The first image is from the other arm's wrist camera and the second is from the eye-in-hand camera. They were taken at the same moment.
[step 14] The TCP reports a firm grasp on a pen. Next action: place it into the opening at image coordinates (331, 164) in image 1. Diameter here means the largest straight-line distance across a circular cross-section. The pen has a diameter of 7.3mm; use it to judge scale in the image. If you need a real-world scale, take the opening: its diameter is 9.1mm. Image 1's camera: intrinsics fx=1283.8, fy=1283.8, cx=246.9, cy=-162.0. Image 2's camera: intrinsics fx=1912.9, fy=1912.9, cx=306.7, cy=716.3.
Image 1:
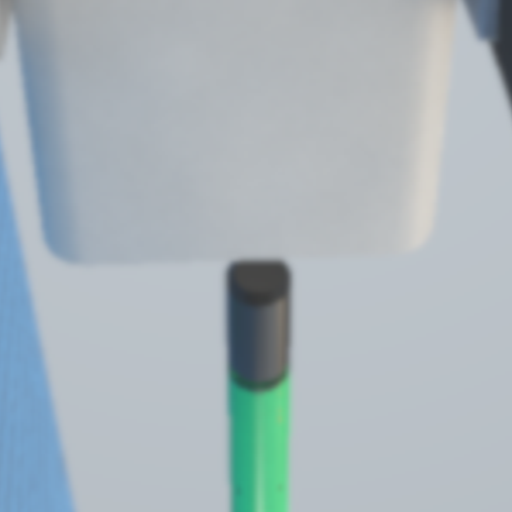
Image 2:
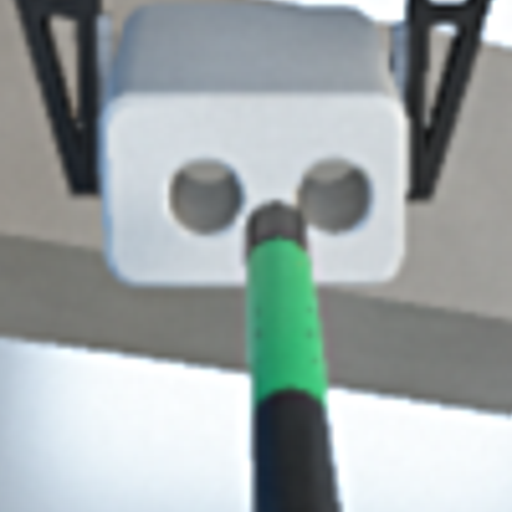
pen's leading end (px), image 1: (258, 271)
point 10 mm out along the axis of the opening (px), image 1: (328, 232)
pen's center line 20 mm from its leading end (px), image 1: (258, 387)
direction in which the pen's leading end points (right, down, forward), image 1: [-0.01, -0.84, -0.54]
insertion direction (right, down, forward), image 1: [0.00, -0.84, -0.54]
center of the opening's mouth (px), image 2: (334, 198)
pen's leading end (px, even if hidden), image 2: (275, 229)
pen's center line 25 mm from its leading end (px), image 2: (280, 300)
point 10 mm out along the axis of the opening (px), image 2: (338, 222)
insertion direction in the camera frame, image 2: [-0.03, -0.51, 0.86]
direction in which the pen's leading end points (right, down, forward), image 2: [-0.04, -0.51, 0.86]
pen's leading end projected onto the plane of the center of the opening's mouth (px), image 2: (272, 193)
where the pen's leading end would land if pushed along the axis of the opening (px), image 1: (258, 172)
